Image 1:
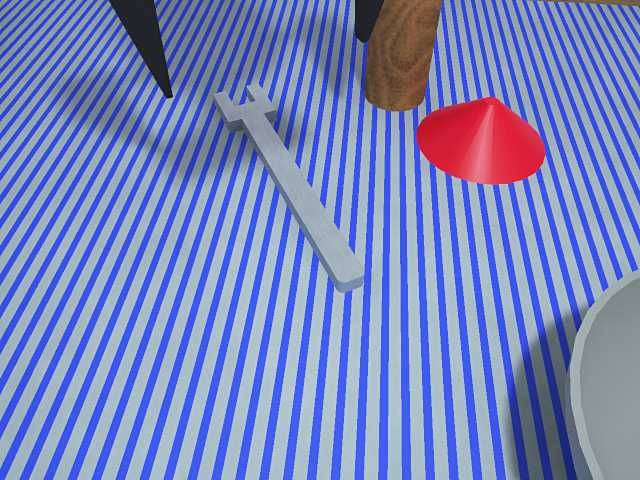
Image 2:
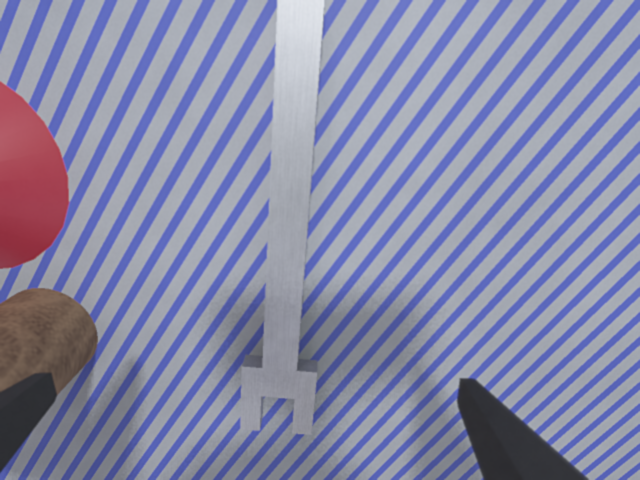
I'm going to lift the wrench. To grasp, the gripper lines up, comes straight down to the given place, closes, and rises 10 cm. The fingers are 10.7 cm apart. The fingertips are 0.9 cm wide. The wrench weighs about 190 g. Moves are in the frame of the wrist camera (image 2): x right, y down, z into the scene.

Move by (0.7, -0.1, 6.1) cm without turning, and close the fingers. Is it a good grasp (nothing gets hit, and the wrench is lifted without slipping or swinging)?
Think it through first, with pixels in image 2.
Open fingertips: (166, 329) and (423, 332)
Their height above the table: 0.4 cm
Way in: clear.
The fingers overlap it by 0.4 cm from their tips.
Width at the pads: 1.4 cm
Once gripped, the pads press on it head-on.
Weight: about 190 g
Center of mass: (286, 266), 2.9 cm horizontally from the middle of where it's gripped
The pads can hold that.
Answer: Yes

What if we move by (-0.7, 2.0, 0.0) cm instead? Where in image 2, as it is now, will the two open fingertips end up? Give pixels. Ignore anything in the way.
(26, 458) and (429, 464)

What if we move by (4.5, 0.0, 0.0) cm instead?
(224, 384) and (631, 389)

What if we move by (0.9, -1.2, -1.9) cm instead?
(42, 359) and (531, 365)

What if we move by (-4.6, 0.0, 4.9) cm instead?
(18, 339) and (294, 342)
